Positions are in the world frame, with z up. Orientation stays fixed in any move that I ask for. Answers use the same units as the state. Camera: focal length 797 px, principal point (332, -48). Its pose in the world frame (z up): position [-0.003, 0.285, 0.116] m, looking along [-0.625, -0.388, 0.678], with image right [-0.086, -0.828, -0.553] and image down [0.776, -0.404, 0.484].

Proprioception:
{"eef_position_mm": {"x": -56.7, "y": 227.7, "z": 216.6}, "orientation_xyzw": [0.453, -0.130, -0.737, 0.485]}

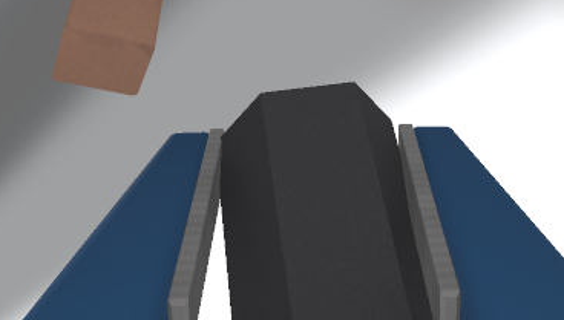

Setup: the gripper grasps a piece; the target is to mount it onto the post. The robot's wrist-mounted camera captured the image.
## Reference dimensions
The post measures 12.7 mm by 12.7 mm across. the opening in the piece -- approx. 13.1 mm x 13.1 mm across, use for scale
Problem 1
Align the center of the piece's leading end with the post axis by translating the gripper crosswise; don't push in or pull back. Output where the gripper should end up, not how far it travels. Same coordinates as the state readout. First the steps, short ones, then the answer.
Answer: Now at {"x": -56.7, "y": 227.7, "z": 216.6}
Move by {"x": 1.7, "y": 31.4, "z": 4.8}
x: -56.7 + 1.7 = -55.0
y: 227.7 + 31.4 = 259.1
z: 216.6 + 4.8 = 221.4
=> {"x": -55.0, "y": 259.1, "z": 221.4}
